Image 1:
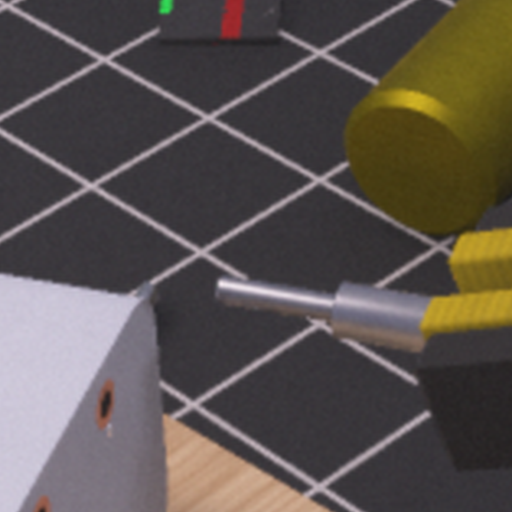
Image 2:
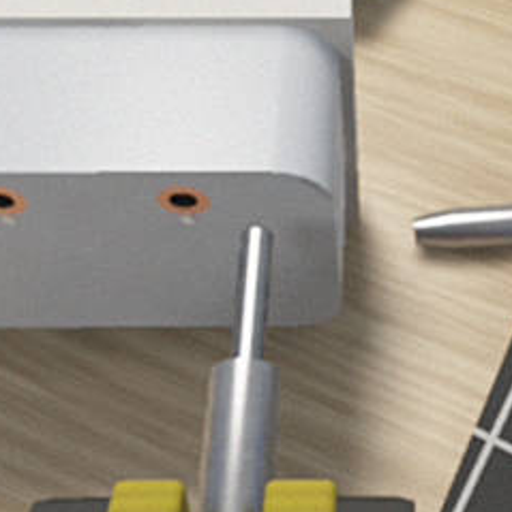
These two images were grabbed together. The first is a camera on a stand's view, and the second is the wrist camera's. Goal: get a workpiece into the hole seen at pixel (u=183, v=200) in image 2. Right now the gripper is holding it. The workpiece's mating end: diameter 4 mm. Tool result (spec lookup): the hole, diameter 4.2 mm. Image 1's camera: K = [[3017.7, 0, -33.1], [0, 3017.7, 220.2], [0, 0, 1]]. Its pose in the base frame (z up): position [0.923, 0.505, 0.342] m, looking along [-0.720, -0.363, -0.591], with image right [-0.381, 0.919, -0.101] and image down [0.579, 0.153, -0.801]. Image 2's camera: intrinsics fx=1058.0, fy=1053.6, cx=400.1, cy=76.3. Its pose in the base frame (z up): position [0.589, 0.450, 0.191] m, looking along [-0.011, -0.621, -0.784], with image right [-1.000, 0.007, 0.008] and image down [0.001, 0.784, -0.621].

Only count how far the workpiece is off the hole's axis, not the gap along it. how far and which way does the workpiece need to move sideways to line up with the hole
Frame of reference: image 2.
10.1 mm left
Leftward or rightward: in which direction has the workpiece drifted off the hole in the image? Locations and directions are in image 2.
Rightward
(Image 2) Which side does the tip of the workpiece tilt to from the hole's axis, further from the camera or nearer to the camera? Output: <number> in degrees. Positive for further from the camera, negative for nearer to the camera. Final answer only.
-1
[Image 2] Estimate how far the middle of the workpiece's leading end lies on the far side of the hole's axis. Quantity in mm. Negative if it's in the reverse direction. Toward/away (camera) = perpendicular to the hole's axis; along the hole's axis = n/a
-16.3
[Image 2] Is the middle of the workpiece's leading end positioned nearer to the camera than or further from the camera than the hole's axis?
nearer
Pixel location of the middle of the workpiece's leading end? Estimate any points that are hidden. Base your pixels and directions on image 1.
x=217, y=288
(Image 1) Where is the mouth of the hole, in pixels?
x=105, y=404
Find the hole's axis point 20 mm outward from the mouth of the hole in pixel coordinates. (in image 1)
x=238, y=429
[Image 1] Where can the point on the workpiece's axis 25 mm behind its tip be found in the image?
x=388, y=318
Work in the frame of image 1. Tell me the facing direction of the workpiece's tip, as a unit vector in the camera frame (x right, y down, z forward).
[-0.92, -0.16, 0.36]
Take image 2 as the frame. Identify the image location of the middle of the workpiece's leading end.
x=257, y=231
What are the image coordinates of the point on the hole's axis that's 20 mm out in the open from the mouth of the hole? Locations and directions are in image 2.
x=164, y=332
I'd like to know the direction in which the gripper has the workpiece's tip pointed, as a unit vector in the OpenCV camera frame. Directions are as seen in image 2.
[-0.01, -0.79, 0.61]
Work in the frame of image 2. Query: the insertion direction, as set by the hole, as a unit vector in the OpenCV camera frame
[-0.01, -0.78, 0.62]
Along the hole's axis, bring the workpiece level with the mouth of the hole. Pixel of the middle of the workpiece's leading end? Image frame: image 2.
x=265, y=142
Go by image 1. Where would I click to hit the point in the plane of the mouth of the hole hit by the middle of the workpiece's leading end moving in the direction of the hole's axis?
x=129, y=273
